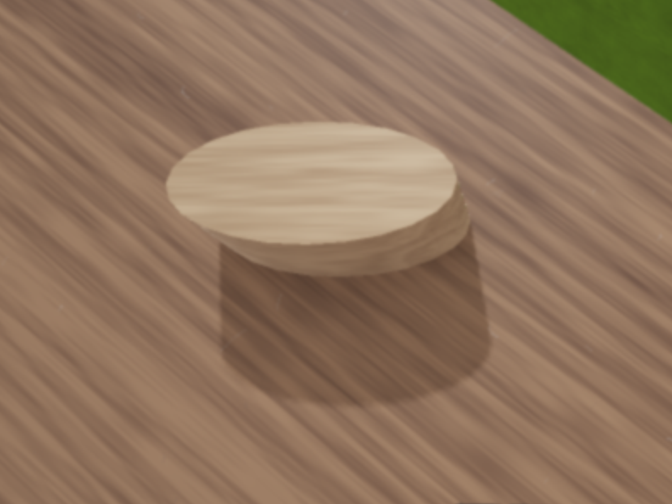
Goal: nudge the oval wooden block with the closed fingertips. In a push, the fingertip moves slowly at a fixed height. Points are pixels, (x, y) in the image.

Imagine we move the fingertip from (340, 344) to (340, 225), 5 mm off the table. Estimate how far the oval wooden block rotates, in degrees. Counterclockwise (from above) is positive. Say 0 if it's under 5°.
0

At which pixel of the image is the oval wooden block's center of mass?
(328, 203)

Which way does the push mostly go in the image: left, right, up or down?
up
